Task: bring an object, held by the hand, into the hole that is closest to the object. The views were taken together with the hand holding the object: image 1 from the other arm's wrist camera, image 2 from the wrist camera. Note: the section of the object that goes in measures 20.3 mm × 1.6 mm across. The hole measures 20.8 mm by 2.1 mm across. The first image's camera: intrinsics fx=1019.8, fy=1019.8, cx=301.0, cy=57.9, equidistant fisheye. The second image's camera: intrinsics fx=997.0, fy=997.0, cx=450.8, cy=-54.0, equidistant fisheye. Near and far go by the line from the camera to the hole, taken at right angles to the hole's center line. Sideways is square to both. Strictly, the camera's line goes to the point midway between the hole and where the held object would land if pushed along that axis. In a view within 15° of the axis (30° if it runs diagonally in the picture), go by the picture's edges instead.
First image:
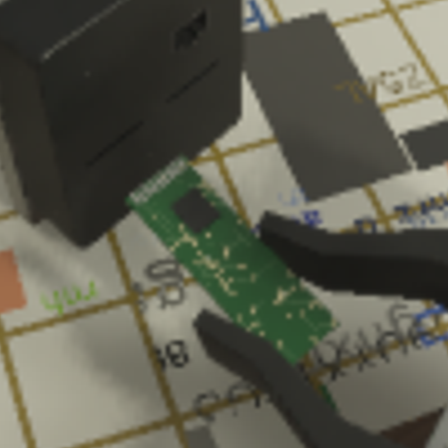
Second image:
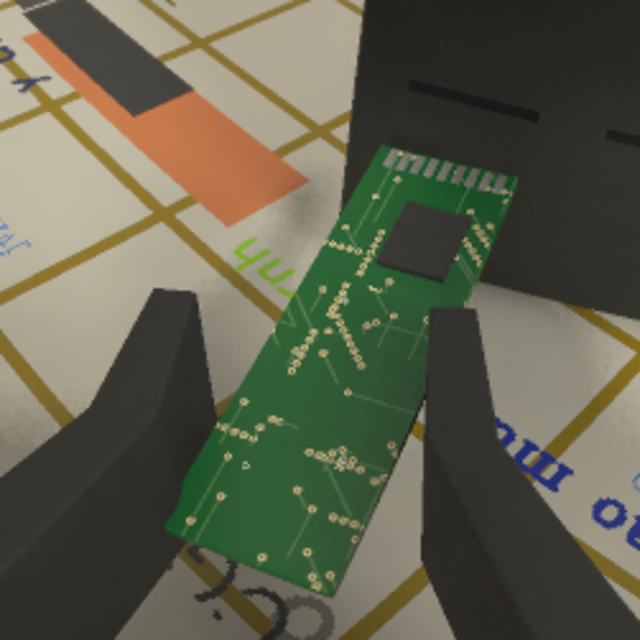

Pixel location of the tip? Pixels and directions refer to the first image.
[153, 177]

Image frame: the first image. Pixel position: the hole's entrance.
[113, 144]

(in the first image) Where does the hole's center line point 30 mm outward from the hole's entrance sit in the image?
[189, 206]

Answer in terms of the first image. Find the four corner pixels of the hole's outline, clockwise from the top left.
[86, 163], [140, 120], [141, 125], [86, 168]

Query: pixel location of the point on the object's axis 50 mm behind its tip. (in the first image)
[275, 310]

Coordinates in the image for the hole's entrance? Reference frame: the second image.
[473, 101]

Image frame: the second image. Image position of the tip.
[449, 164]

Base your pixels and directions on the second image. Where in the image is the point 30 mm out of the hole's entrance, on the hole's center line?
[425, 227]

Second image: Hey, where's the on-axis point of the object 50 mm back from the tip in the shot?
[296, 461]

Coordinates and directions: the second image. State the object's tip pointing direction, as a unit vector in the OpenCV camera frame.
[0.33, -0.51, 0.79]

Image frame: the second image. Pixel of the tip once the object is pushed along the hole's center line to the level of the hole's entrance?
[473, 101]

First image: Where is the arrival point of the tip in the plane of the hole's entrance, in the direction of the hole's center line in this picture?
[113, 144]

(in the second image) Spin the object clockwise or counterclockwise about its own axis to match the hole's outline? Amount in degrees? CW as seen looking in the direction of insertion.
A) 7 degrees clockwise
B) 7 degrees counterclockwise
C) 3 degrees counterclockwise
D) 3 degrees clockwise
A

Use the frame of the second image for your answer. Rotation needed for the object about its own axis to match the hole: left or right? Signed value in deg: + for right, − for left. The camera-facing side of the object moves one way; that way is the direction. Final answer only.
+7

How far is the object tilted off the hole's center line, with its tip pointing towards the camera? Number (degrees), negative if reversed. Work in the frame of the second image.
+8

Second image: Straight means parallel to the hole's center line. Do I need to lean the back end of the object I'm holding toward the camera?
Yes.
